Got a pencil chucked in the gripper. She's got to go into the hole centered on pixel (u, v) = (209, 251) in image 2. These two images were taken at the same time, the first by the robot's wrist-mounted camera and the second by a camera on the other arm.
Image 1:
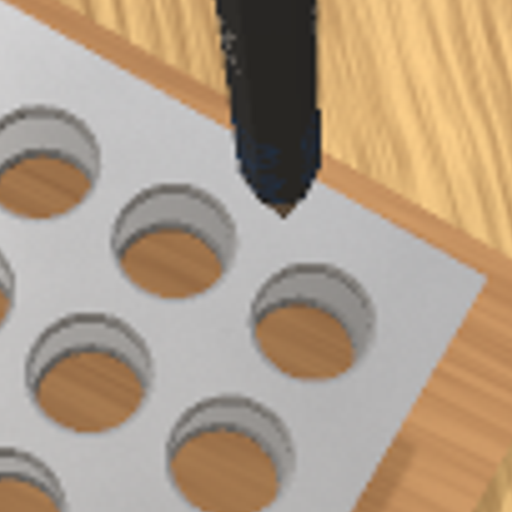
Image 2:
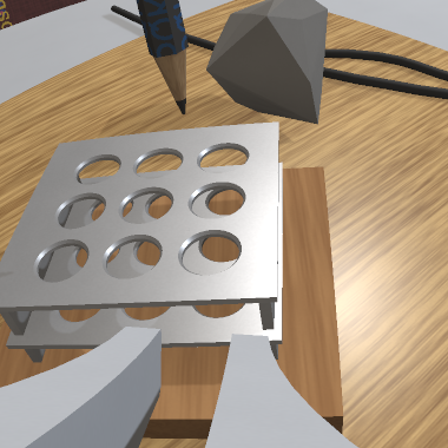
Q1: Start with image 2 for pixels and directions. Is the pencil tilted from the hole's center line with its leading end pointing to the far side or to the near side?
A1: near side

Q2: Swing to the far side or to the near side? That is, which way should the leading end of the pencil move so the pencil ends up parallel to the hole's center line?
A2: far side

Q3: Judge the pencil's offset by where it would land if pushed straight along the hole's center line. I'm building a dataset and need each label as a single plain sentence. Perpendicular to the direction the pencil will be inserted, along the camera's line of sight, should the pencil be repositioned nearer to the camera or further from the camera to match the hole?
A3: It should be repositioned nearer to the camera.

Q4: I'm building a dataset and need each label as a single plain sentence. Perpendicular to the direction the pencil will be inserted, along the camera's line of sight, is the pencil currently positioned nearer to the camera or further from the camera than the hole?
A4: It is positioned further from the camera.

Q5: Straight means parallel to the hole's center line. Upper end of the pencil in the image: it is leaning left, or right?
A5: left

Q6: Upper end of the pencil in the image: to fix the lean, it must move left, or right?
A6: right
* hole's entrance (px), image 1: (313, 323)
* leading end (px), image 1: (283, 214)
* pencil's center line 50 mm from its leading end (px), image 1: (269, 44)
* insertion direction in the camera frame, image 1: [-0.01, 0.32, 0.95]
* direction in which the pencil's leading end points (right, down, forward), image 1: [0.09, 0.32, 0.94]
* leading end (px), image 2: (184, 113)
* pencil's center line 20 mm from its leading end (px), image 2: (164, 30)
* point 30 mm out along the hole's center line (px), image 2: (188, 155)
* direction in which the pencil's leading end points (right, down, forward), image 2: [0.14, 0.73, 0.66]
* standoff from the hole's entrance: 36.5 mm
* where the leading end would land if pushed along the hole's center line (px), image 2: (209, 232)
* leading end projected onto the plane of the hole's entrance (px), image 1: (260, 300)
